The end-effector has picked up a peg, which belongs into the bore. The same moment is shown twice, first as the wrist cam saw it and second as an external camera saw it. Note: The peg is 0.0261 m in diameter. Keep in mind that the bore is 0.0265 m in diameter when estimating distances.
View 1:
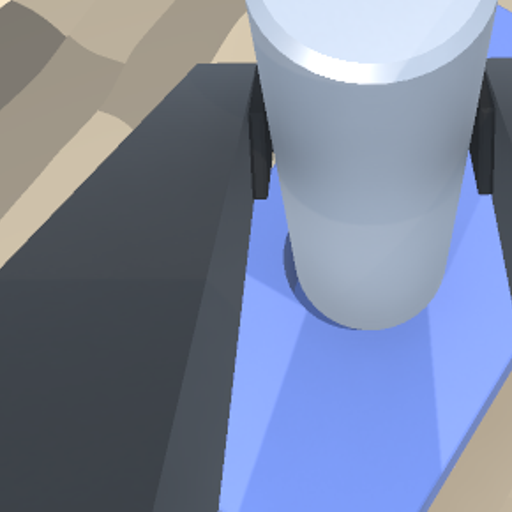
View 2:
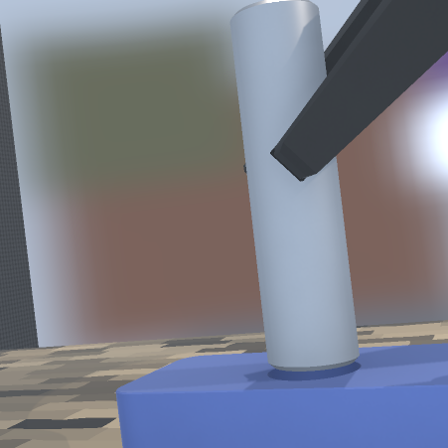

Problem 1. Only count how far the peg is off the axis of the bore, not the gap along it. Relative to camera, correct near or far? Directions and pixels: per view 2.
Near
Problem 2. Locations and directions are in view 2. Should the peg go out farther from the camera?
No
